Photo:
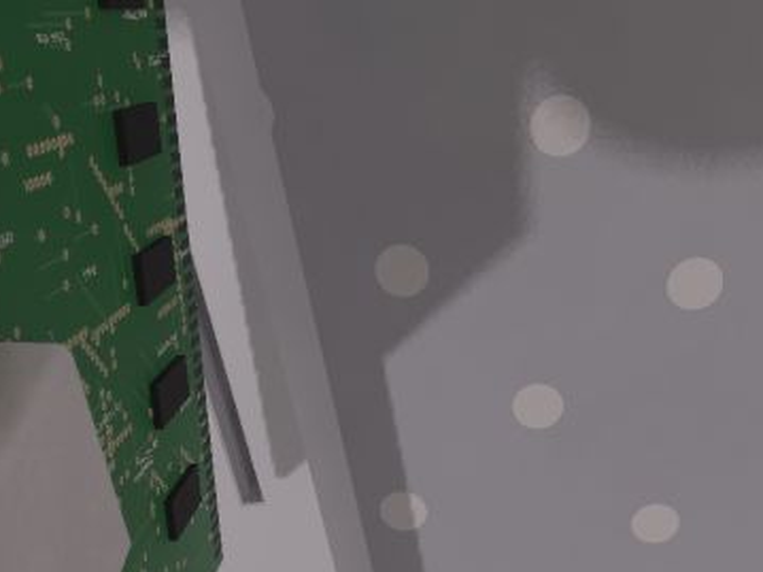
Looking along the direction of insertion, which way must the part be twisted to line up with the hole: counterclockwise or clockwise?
counterclockwise
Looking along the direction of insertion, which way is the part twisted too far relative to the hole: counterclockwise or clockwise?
clockwise
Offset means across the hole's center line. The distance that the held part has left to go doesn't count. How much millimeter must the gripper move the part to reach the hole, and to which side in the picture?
4 mm to the left
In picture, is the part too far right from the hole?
Yes
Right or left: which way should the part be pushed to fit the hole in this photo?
It should be pushed to the left.
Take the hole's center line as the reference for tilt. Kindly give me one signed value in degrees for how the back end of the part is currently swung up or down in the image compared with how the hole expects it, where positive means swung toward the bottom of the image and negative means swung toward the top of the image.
-8°
